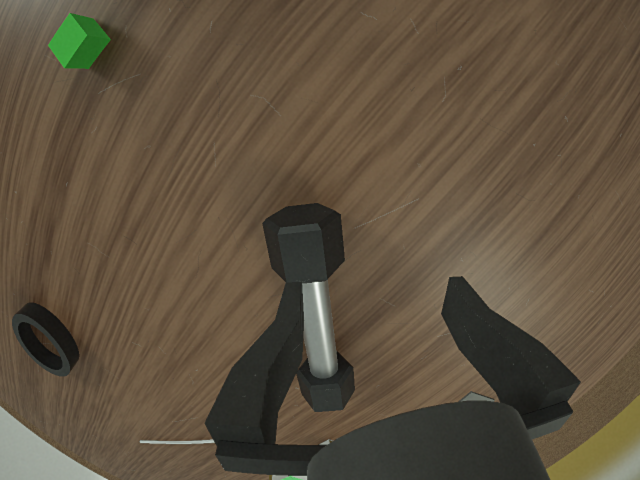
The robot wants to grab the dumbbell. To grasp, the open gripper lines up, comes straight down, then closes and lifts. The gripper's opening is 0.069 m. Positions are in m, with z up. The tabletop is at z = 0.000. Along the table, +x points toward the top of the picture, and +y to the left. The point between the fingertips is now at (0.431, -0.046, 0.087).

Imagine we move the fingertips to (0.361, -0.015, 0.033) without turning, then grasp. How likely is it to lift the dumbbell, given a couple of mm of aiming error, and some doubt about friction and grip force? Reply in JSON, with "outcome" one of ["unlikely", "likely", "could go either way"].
{"outcome": "unlikely"}

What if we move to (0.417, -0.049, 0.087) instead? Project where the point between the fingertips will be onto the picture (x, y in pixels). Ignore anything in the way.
(379, 322)

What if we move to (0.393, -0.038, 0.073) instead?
(351, 340)

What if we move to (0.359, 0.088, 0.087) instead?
(155, 382)

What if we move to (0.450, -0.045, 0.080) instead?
(374, 256)
